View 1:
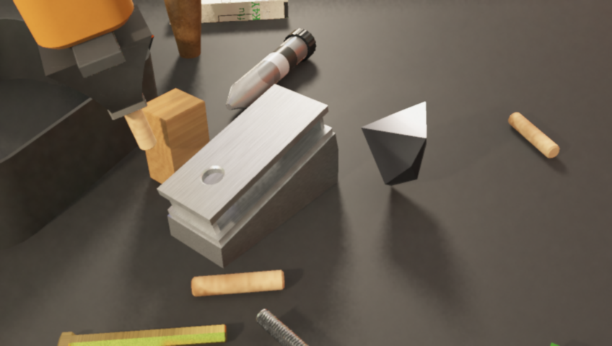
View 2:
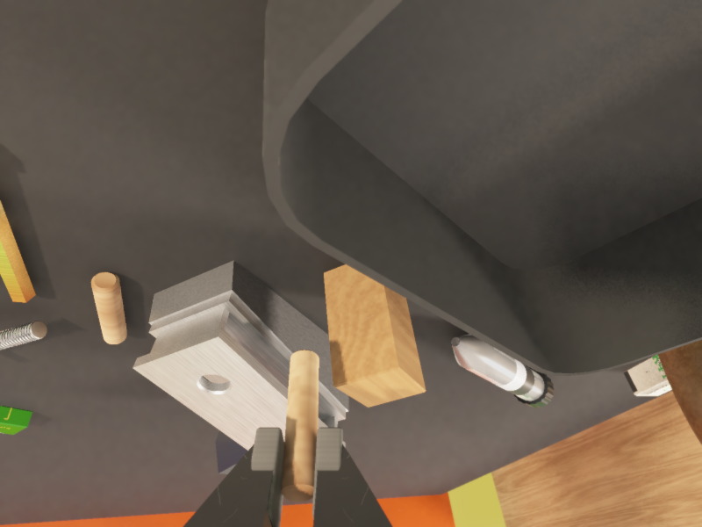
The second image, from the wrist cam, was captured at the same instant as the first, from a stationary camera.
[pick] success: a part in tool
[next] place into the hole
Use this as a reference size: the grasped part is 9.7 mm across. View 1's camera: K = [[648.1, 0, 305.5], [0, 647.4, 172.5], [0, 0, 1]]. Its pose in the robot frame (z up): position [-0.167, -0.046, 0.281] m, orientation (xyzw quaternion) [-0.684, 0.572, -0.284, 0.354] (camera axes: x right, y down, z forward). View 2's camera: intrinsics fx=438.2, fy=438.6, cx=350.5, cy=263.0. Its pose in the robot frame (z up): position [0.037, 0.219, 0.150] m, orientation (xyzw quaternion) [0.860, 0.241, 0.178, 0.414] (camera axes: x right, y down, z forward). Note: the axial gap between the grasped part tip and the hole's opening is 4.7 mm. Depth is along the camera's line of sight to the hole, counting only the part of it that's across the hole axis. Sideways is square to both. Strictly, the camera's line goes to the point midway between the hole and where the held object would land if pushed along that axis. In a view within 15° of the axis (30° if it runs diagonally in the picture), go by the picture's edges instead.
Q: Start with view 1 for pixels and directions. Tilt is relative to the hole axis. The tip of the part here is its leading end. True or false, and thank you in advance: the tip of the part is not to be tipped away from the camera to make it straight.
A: False

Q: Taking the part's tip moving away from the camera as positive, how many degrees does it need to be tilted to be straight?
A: 3°

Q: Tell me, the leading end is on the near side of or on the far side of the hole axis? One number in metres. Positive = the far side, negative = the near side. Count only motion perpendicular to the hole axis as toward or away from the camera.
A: 0.0373

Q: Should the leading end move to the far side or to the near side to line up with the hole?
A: Near side
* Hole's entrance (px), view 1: (212, 175)
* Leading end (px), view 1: (148, 145)
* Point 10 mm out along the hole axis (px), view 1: (207, 162)
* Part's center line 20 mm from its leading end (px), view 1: (135, 117)
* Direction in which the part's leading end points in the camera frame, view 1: [0.18, 0.71, 0.68]
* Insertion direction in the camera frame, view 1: [0.17, 0.68, 0.72]
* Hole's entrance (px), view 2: (214, 384)
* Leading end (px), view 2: (304, 356)
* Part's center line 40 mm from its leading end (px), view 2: (299, 474)
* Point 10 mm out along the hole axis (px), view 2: (207, 407)
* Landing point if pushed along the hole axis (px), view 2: (305, 345)
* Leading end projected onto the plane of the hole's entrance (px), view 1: (151, 151)
